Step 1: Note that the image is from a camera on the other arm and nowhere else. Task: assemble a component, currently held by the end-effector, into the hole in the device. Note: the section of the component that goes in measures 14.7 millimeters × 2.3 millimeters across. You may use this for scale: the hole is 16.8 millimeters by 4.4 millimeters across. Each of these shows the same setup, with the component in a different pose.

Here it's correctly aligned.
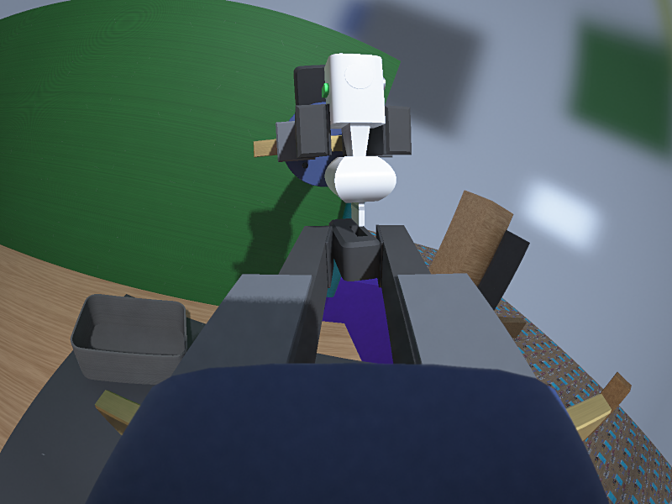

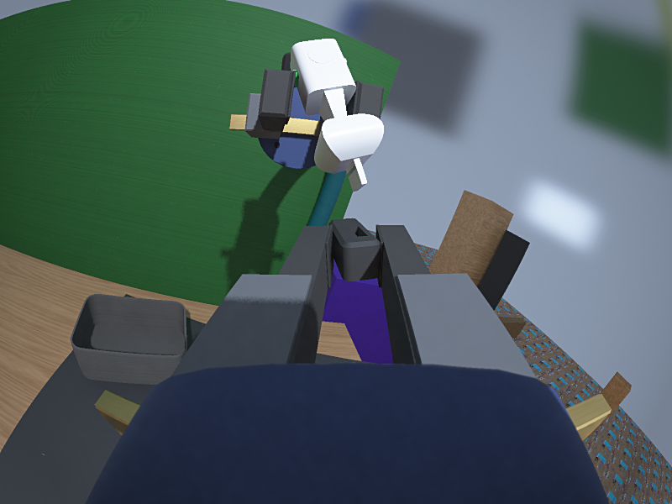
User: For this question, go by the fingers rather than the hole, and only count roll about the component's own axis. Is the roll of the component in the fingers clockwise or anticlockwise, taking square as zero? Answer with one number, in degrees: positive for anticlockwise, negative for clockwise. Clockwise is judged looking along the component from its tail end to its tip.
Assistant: -5
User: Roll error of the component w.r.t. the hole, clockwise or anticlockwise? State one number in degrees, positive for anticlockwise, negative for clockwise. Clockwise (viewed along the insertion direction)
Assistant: 4
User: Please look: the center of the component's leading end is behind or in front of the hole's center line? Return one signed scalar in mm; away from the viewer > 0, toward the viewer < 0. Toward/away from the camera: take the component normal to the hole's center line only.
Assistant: -5

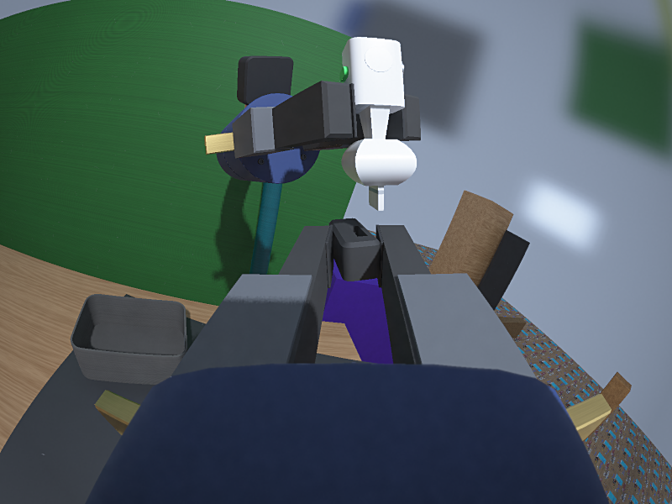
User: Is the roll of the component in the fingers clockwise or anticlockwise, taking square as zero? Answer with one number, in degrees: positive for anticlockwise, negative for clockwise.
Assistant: -25
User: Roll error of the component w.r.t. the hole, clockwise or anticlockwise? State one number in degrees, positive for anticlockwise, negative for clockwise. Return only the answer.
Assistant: -1
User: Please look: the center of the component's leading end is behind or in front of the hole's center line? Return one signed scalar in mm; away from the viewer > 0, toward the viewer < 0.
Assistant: -1

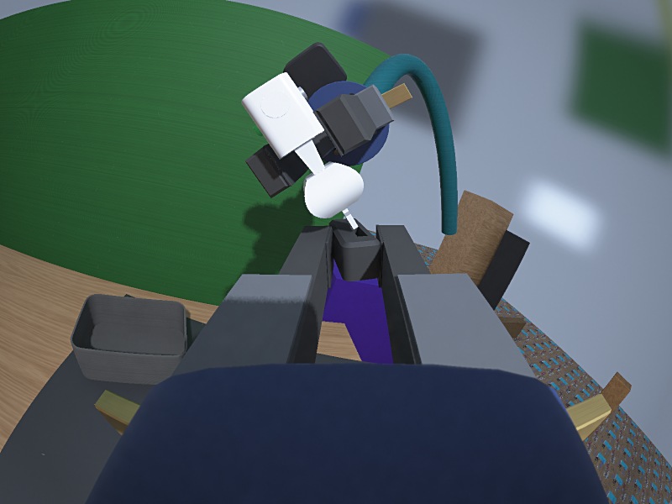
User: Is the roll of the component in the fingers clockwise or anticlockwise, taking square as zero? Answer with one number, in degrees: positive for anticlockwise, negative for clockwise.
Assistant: 22
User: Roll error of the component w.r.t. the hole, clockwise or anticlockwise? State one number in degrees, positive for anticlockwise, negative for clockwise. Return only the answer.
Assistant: -2
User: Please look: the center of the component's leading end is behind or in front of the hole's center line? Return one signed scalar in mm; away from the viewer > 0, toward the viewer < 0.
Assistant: 4
